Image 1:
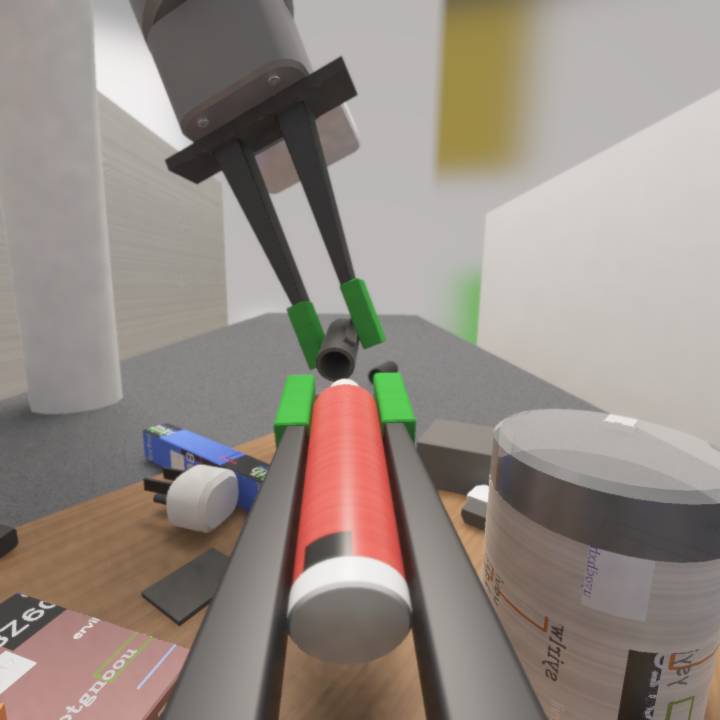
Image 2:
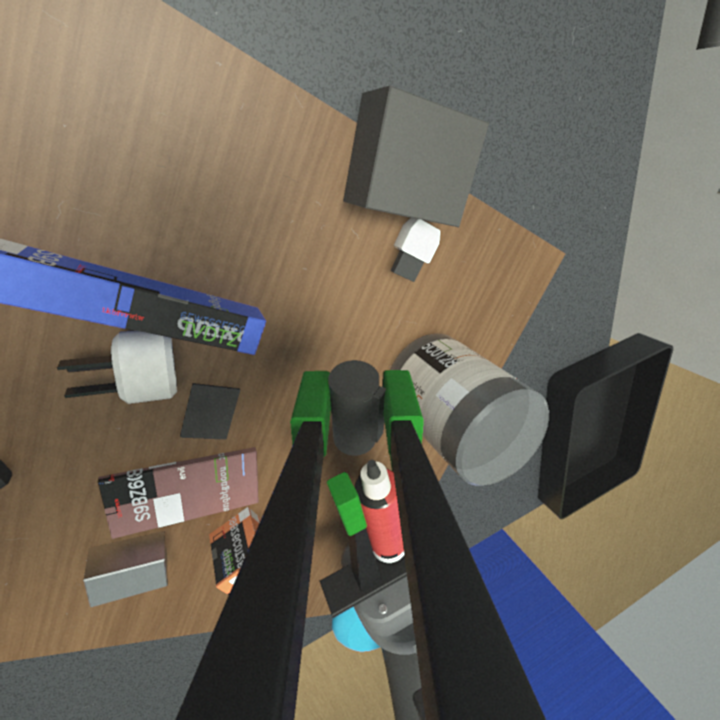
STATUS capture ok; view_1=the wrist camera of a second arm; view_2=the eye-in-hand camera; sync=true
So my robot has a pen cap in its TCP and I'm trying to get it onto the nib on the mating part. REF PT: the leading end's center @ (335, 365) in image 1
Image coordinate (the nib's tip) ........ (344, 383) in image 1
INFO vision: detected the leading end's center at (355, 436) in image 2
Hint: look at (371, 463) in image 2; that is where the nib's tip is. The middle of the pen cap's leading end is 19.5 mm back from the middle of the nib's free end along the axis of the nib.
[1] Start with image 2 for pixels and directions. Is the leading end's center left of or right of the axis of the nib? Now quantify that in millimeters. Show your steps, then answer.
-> Leading end at (355, 436), nib at (371, 463)
Gap along the axis ≈ 19.5 mm
Pushed straight on, it lands at (361, 463)
Its miss has a component of 9.7 px left
Scale that way ≈ 2.49 px/mm
Offset = 9.7 / 2.49 = 3.9 mm
So: Left, 3.9 mm

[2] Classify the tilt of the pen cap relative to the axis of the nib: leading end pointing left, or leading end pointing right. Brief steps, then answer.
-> Leading end at (355, 436)
30 mm back along its center line: (354, 383)
If it were straight, that would be at (341, 383)
The difference has a component of 12.3 px right
At about 3.17 px/mm, that's 12.3 / 3.17 = 3.9 mm
Its tail end leans asin(3.9 / 30) = 7° that way, so its leading end points left
So: Left

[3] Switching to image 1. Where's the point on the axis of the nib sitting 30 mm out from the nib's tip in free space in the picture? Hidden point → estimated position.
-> (343, 351)

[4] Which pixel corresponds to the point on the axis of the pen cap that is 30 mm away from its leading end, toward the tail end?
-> (343, 335)

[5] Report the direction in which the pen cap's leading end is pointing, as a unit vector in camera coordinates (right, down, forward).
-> [-0.07, 0.45, -0.89]

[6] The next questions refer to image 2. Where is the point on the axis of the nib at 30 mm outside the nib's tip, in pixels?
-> (362, 419)

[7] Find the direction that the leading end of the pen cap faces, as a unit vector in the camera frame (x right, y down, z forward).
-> [0.00, 0.70, 0.71]

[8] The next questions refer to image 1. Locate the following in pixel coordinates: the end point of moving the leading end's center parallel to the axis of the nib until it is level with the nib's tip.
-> (334, 387)
